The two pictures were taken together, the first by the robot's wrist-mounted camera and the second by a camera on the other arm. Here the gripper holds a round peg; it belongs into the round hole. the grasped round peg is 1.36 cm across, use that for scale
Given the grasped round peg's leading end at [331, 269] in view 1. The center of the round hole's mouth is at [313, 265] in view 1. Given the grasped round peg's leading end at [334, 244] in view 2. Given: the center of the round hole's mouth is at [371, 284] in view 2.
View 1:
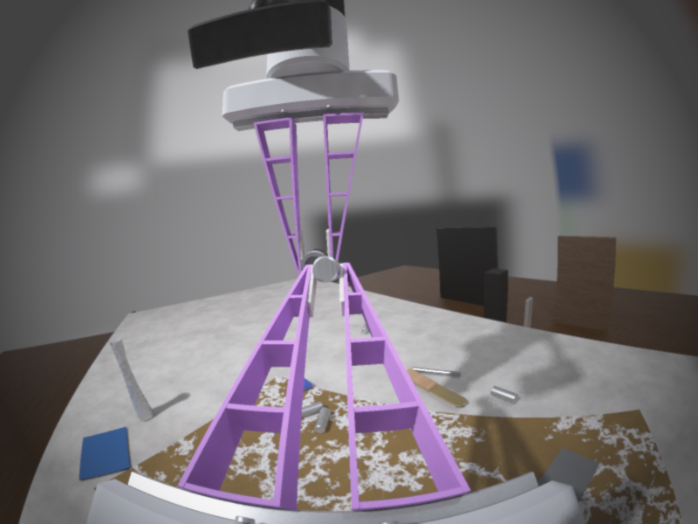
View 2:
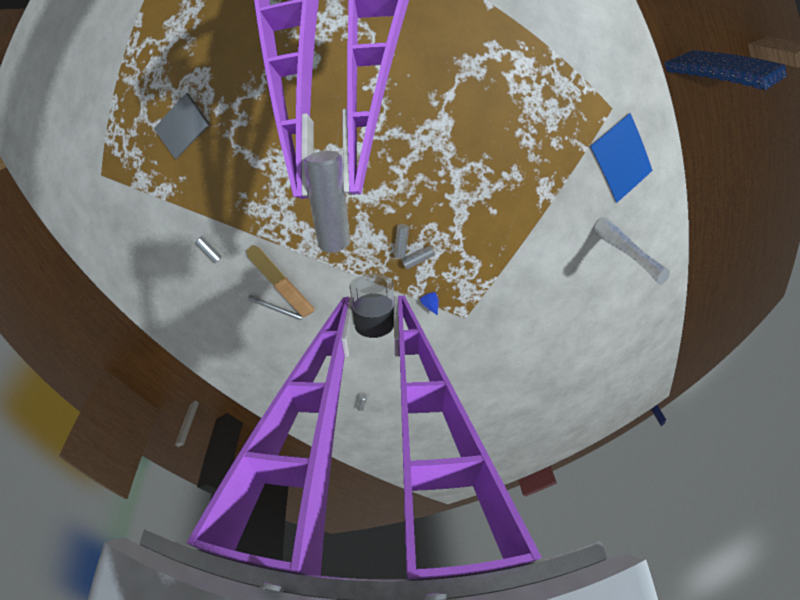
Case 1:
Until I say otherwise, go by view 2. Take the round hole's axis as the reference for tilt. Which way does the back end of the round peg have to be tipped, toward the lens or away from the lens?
Away from the lens
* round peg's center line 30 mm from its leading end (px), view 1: [326, 269]
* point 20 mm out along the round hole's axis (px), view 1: [310, 270]
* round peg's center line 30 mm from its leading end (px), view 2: [325, 177]
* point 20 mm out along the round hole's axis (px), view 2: [368, 244]
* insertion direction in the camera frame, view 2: [0.01, 0.82, 0.57]
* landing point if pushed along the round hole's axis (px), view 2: [339, 285]
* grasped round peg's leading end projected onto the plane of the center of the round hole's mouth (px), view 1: [333, 264]
